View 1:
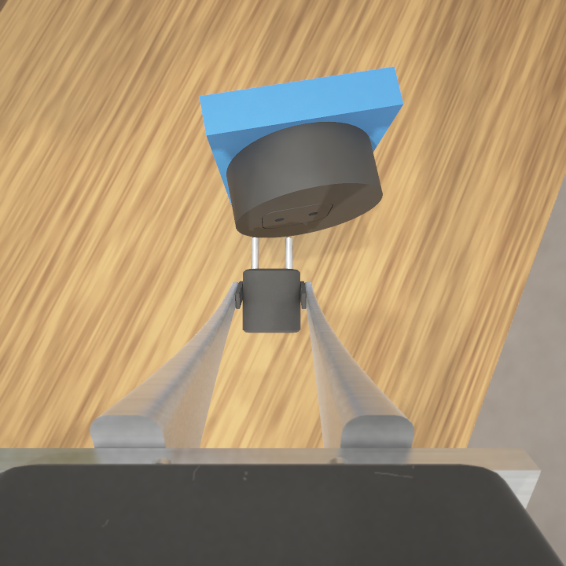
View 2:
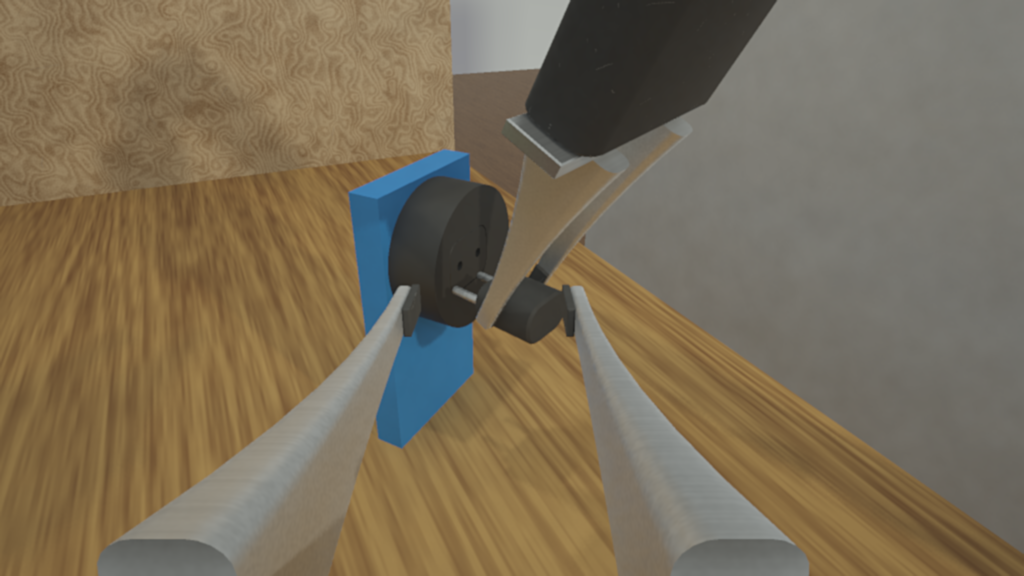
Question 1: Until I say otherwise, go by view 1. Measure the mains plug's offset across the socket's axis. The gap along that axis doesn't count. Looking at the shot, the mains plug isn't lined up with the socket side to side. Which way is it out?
Left
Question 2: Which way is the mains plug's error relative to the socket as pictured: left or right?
Left
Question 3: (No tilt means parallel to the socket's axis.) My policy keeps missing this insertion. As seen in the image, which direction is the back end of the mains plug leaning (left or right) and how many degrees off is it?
Left, 11 degrees
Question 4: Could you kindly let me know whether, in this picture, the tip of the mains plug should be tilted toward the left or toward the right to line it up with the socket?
The tip should be tilted toward the left.
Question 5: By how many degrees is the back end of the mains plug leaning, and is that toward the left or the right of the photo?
11°, toward the left.
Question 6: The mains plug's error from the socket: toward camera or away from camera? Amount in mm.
Away from camera, 3.7 mm.
